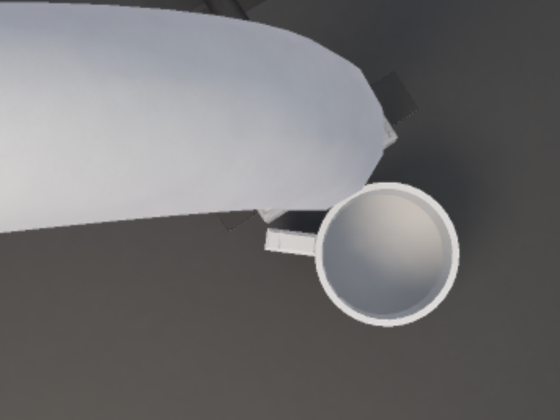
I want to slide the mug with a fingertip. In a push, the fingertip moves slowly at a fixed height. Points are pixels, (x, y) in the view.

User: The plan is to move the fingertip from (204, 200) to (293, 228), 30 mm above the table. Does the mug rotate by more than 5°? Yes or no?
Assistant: No
